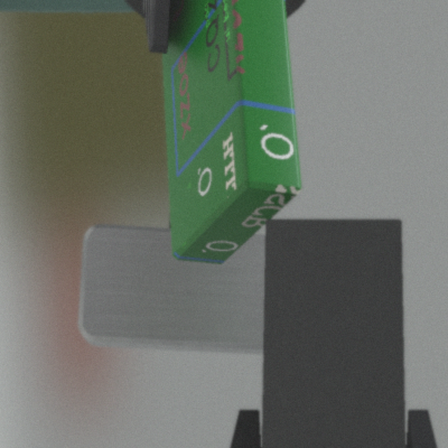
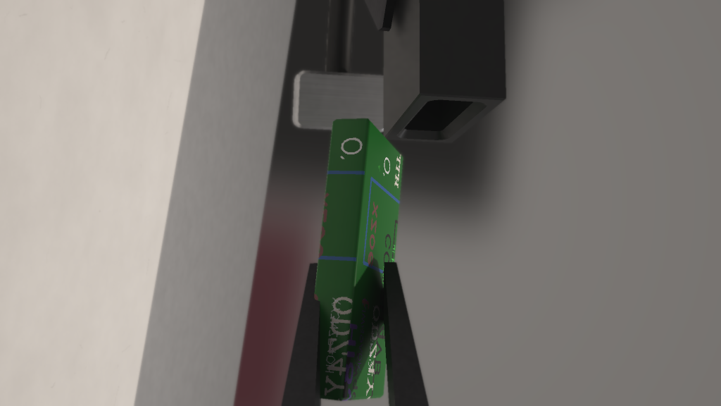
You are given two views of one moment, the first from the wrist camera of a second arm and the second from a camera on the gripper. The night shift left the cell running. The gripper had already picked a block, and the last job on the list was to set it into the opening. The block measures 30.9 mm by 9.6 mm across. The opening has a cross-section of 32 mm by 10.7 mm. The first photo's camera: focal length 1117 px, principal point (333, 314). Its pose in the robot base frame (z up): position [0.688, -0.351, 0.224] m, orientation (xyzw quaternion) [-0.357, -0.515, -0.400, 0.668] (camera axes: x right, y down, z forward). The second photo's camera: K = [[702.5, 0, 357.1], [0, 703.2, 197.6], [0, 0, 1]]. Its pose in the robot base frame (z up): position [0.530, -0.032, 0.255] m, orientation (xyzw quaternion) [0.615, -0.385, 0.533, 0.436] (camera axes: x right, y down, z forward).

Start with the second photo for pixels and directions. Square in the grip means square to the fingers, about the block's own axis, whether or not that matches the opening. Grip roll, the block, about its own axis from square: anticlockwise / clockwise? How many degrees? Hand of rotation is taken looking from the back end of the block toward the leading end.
19° anticlockwise
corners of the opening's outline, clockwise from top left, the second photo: (434, 102), (479, 104), (441, 138), (403, 136)
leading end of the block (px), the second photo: (370, 138)

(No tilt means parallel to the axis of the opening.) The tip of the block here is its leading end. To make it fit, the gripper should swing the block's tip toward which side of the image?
Left

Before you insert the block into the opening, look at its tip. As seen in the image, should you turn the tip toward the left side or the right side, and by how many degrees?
The left side, 5 degrees
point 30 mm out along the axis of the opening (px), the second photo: (439, 241)

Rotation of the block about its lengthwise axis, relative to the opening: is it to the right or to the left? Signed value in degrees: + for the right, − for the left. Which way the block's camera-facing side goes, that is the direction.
-28
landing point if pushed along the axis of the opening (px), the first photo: (233, 246)
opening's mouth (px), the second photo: (438, 122)
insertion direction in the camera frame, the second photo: [0.01, -0.99, 0.16]
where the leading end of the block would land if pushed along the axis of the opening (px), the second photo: (370, 126)
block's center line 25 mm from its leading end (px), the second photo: (361, 233)

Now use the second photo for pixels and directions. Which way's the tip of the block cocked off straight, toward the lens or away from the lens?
Away
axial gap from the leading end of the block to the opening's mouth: 3.0 mm
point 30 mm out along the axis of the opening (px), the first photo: (333, 96)
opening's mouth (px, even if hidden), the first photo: (333, 262)

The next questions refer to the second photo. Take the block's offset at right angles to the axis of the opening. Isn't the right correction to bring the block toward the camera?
Yes

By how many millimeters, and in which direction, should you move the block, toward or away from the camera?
4.2 mm toward the camera
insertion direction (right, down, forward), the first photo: [0.00, 0.96, -0.27]
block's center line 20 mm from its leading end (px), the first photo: (225, 115)
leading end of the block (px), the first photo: (233, 228)

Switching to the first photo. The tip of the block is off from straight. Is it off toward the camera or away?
toward
